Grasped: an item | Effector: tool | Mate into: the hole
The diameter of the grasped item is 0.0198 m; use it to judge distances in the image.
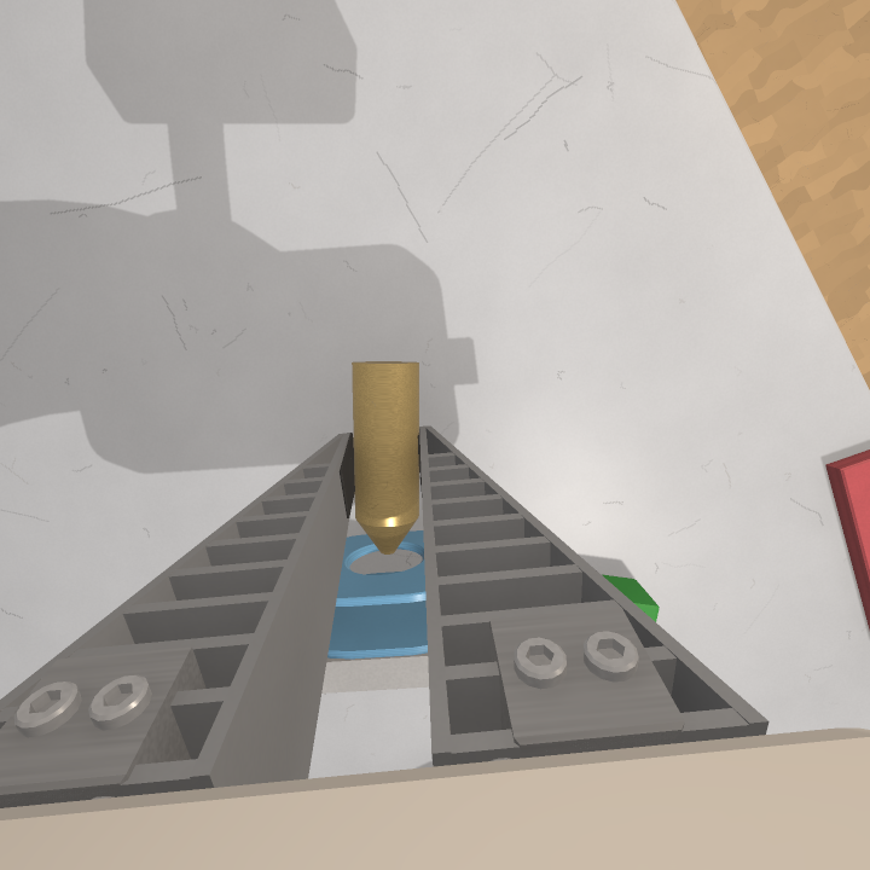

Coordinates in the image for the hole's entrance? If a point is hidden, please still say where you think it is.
(385, 556)
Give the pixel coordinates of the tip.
(387, 551)
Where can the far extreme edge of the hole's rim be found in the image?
(384, 543)
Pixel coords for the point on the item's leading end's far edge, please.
(387, 548)
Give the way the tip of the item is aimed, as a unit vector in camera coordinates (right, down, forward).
[-0.01, 0.99, 0.17]
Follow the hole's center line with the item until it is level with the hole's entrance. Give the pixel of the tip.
(387, 553)
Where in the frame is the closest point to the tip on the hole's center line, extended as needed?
(385, 554)
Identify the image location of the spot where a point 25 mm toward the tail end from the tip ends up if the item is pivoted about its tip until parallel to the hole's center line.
(380, 474)
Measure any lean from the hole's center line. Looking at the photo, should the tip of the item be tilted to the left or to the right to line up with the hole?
To the right.
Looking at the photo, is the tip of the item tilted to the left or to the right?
To the left.
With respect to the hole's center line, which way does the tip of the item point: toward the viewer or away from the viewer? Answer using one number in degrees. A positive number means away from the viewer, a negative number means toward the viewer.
1
